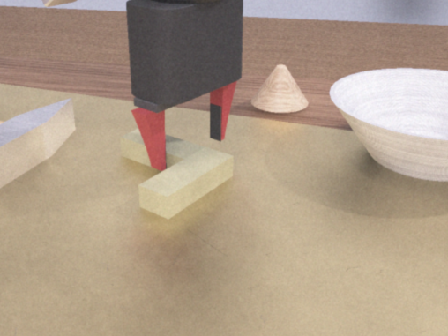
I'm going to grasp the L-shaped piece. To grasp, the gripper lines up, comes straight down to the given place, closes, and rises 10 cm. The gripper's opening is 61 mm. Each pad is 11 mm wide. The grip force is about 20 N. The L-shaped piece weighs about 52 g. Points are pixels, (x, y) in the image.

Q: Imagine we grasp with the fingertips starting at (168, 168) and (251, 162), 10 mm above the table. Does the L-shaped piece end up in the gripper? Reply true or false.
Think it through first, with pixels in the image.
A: Way in: clear.
The fingers overlap it by 7 mm from their tips.
Width at the pads: 40 mm
Once gripped, the pads press on it about 20° from head-on.
Weight: about 52 g
Center of mass: (175, 166), 20 mm horizontally from the middle of where it's gripped
The pads can hold that.
Answer: true
